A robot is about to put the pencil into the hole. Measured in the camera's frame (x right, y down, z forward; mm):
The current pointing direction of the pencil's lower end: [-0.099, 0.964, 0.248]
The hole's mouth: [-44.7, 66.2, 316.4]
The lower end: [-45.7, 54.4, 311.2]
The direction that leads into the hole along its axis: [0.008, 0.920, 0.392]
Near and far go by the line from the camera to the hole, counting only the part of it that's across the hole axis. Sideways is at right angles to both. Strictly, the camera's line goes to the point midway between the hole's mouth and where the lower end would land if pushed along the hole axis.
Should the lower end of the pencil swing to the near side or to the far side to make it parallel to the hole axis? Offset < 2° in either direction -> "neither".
Far side
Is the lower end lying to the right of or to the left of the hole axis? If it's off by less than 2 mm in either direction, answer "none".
none
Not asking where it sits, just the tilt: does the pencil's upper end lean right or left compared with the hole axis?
Right
